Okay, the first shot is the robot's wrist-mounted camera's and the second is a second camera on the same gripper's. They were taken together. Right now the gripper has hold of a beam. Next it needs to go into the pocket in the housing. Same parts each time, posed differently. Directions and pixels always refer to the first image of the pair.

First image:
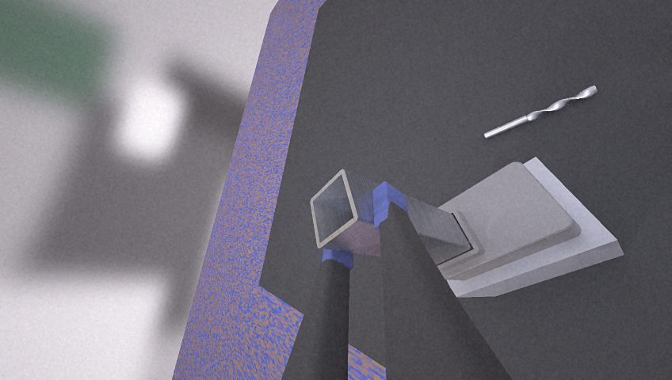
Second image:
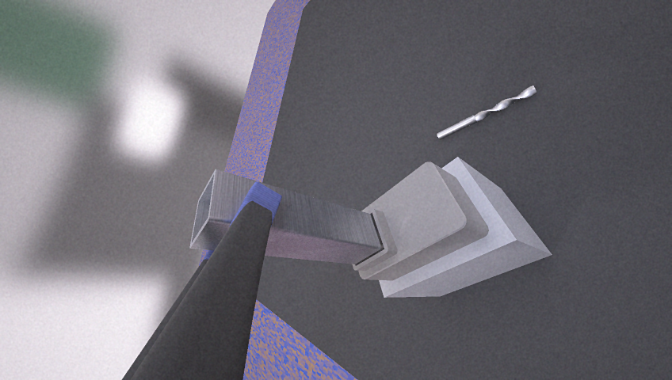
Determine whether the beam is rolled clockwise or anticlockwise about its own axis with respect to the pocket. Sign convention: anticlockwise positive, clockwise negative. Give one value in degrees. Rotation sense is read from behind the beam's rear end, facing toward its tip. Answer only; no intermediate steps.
0
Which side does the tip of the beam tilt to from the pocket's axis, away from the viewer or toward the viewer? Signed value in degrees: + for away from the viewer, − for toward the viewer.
0
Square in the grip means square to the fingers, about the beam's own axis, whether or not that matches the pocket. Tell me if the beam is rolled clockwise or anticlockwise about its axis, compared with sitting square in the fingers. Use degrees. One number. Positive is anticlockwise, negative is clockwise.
0
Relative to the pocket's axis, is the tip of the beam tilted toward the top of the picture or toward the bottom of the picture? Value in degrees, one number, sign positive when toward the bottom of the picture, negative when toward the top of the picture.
0

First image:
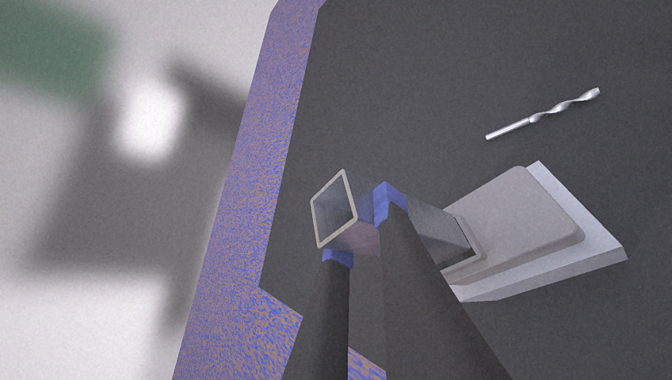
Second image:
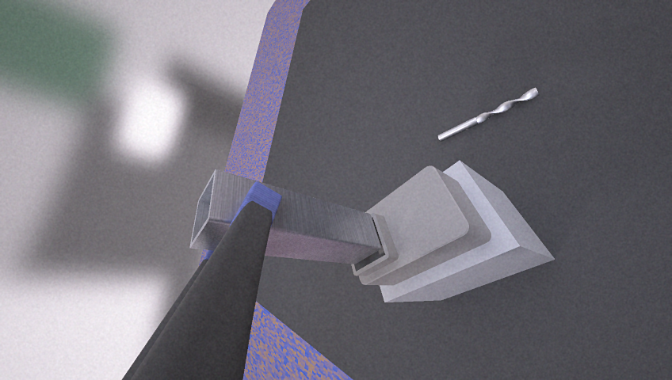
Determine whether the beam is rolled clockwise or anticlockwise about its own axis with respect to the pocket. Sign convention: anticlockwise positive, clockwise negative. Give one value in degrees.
0
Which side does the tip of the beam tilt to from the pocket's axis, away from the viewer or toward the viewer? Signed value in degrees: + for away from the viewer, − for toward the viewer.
0
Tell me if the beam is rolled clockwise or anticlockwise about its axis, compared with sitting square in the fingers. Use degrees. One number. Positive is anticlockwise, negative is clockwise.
0
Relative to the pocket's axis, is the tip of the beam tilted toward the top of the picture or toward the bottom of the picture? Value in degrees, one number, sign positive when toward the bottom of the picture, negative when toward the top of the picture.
0

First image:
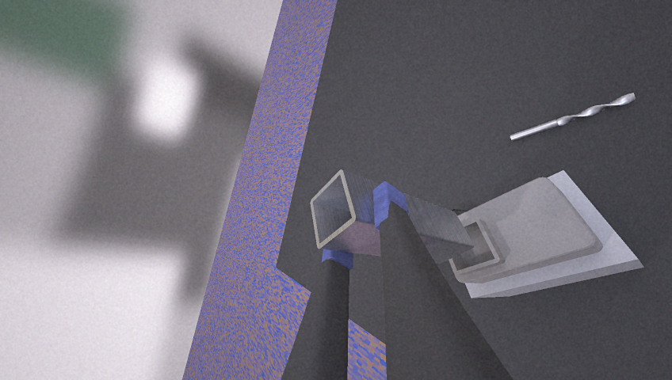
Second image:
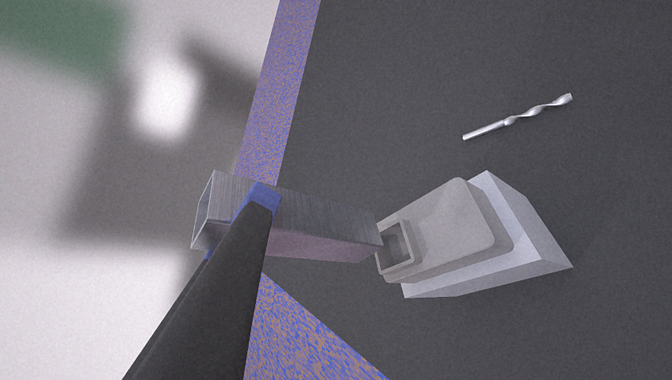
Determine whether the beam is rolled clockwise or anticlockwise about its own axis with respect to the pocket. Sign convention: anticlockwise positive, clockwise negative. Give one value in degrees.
5
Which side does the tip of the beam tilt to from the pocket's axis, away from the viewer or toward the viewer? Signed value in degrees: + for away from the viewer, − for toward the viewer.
0
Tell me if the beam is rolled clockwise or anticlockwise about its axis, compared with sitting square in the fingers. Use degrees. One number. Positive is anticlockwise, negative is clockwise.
0
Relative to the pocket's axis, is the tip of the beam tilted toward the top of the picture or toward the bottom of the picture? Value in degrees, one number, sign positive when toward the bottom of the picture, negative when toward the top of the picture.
0

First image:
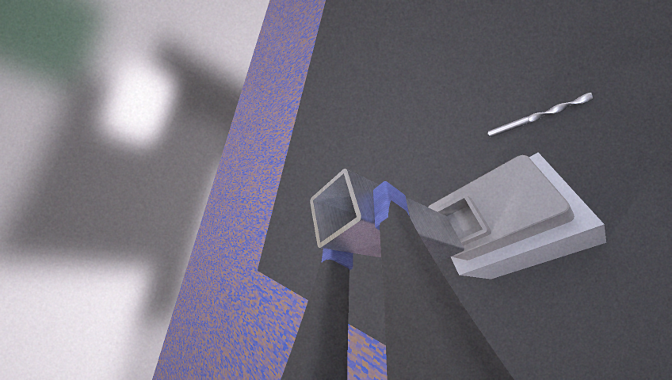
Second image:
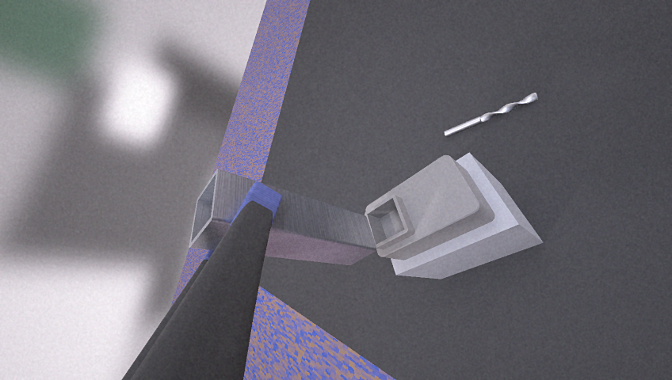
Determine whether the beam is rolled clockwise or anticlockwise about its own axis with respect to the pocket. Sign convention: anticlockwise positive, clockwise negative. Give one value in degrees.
2
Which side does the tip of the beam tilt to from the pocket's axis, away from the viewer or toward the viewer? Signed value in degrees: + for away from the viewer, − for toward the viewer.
0
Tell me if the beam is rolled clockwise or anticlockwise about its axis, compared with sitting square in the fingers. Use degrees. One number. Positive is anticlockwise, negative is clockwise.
0
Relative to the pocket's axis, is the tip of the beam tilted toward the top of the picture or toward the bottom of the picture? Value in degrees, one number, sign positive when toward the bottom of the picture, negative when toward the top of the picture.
0
